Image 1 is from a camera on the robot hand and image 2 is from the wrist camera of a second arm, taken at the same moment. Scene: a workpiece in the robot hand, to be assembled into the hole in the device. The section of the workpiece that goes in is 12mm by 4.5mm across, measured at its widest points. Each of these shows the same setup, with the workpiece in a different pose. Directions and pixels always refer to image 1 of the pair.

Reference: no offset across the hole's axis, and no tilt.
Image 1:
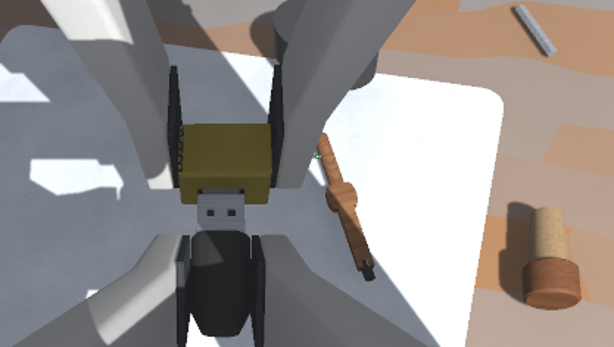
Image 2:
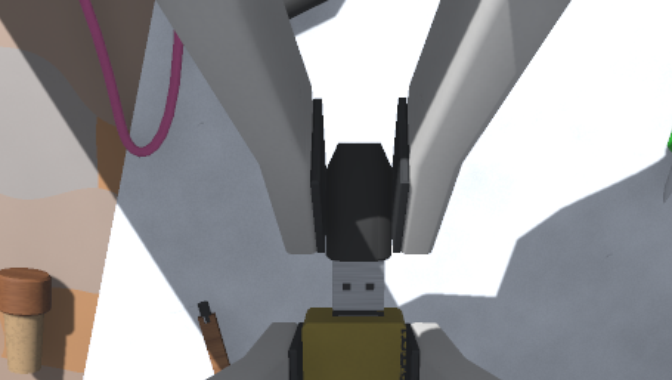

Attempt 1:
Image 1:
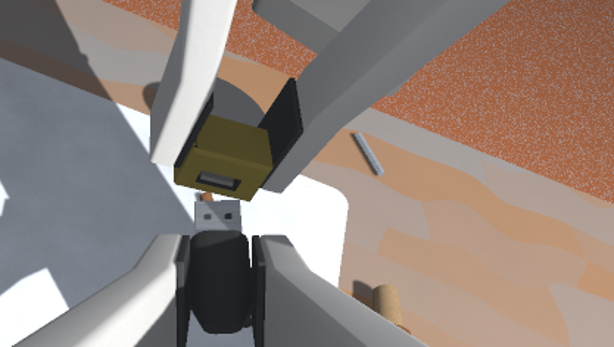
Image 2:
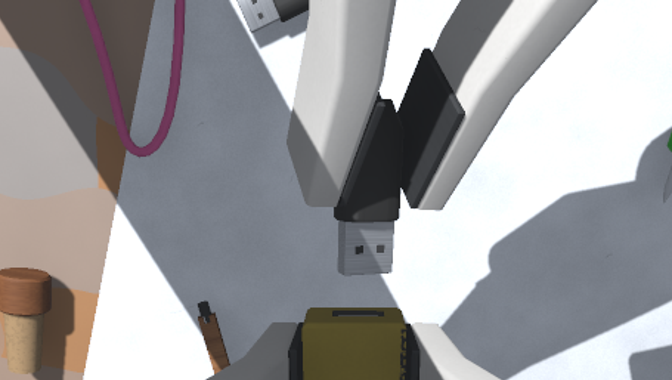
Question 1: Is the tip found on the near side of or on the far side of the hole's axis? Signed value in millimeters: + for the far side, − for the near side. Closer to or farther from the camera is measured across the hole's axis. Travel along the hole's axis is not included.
-1.4

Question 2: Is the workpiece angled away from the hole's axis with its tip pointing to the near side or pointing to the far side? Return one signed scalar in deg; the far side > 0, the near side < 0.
0

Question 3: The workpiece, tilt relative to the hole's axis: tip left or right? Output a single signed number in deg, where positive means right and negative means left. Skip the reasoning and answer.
2

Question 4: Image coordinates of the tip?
(217, 205)

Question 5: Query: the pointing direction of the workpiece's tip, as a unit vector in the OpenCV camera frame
[-0.01, -0.82, 0.58]

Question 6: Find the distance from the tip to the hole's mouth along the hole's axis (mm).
10.0 mm

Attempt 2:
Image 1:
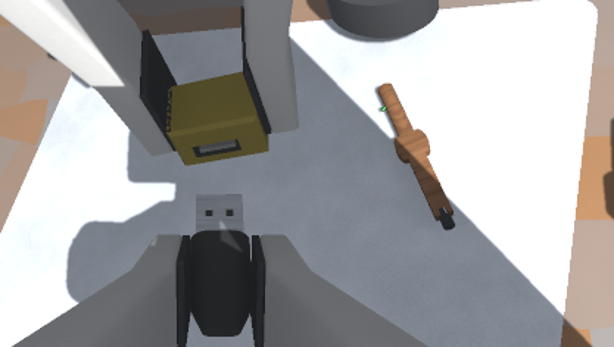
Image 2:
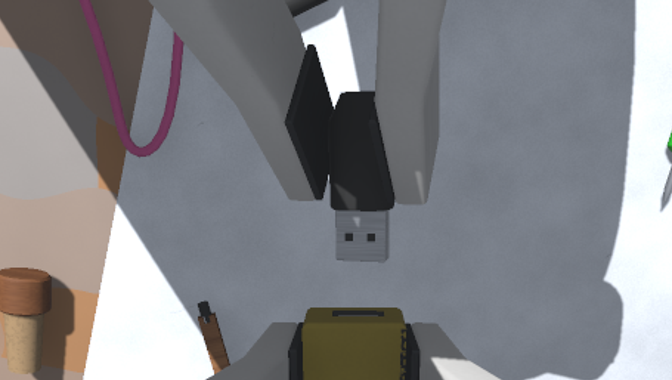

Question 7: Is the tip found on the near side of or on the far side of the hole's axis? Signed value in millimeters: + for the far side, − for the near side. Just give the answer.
5.9

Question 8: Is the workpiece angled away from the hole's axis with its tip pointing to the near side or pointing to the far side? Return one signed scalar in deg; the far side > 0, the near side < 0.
0

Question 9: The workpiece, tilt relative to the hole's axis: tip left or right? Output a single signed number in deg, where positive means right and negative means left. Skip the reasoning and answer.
-1

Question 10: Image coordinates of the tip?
(218, 198)

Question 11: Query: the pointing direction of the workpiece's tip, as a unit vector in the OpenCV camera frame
[0.01, -0.89, 0.45]

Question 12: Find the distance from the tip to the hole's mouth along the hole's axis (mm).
11.7 mm

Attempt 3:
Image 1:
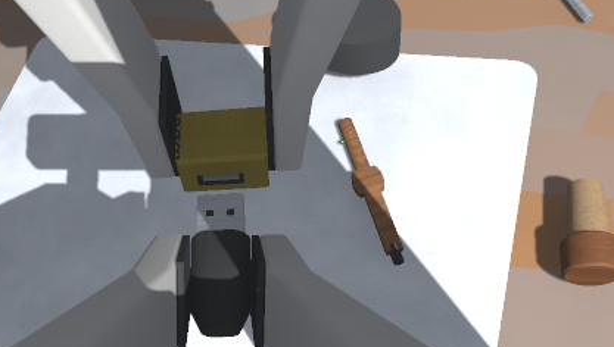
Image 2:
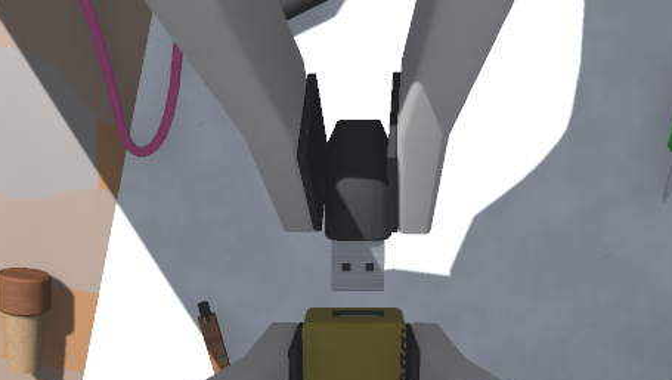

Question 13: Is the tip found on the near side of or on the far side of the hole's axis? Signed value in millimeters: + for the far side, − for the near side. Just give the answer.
0.1

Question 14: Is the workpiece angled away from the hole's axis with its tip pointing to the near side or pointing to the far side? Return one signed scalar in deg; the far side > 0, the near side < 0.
0

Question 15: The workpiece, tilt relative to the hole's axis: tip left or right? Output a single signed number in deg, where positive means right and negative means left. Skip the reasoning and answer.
0

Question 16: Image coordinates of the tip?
(221, 198)

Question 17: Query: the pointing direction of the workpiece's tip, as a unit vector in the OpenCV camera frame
[0.03, -0.90, 0.44]

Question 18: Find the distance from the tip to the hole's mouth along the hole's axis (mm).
5.9 mm

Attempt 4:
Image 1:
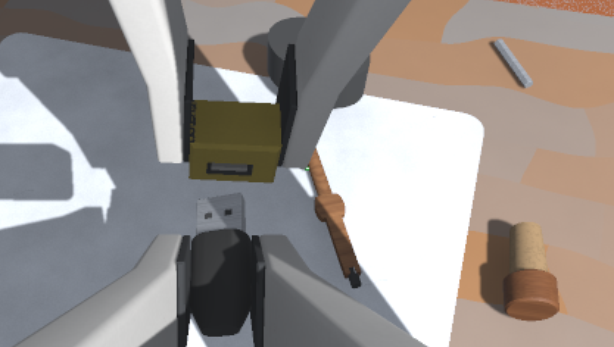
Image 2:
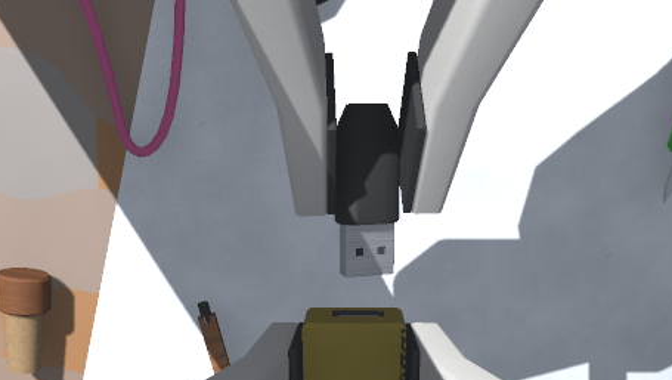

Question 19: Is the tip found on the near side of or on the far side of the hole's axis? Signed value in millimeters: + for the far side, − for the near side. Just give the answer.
1.6

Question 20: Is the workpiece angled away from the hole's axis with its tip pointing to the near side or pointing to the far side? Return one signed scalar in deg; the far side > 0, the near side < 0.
-1

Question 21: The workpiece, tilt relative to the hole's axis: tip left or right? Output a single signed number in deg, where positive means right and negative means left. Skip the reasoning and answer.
-1

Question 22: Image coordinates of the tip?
(221, 200)

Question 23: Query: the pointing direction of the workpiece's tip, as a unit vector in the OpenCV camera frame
[0.03, -0.87, 0.49]

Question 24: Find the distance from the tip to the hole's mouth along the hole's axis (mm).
9.1 mm
